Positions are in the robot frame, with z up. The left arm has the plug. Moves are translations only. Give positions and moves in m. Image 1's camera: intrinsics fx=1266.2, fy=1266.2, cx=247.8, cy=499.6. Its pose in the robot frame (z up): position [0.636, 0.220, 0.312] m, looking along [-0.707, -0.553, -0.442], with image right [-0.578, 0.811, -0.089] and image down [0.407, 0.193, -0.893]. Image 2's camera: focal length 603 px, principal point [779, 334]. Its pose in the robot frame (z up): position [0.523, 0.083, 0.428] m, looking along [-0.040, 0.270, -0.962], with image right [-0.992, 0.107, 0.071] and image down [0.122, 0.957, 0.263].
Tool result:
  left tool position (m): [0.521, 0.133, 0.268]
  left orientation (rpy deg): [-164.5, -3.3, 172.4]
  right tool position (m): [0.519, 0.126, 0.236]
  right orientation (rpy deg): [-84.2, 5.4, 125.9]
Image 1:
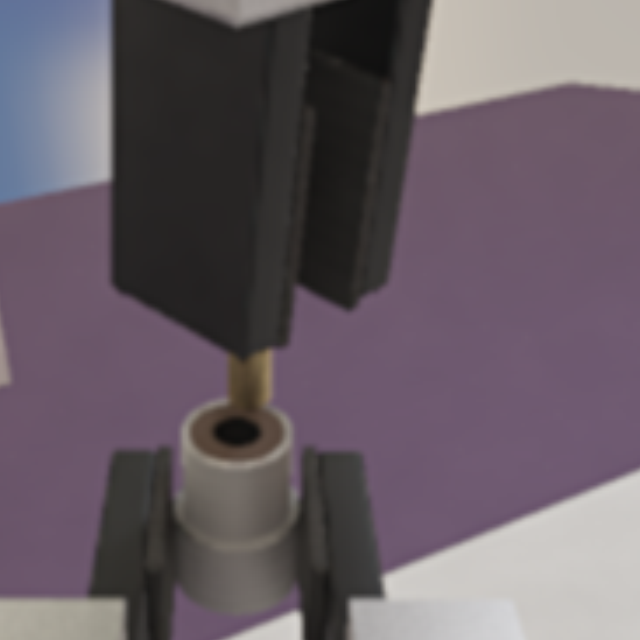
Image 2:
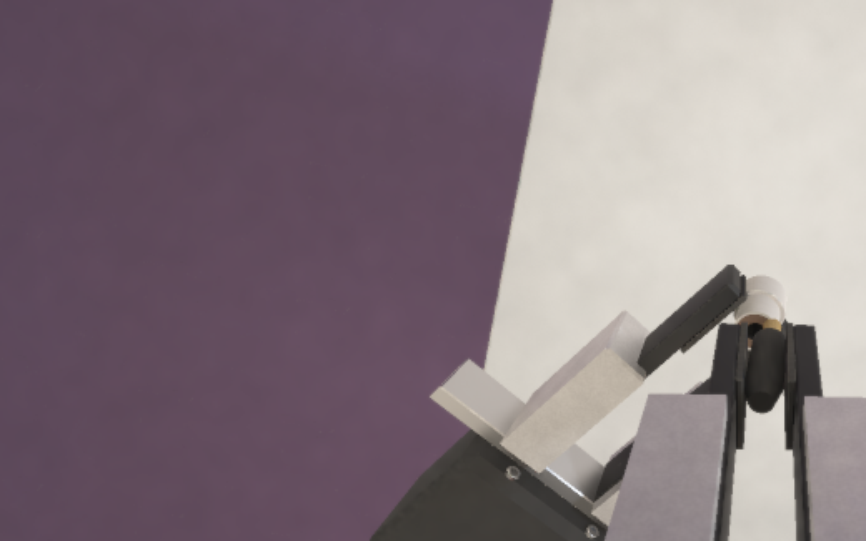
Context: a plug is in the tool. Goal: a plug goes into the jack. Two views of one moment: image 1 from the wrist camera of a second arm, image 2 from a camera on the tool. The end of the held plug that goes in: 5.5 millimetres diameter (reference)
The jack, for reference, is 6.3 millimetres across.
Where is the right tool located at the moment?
[0.519, 0.126, 0.236]
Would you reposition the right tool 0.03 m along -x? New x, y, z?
[0.489, 0.126, 0.236]
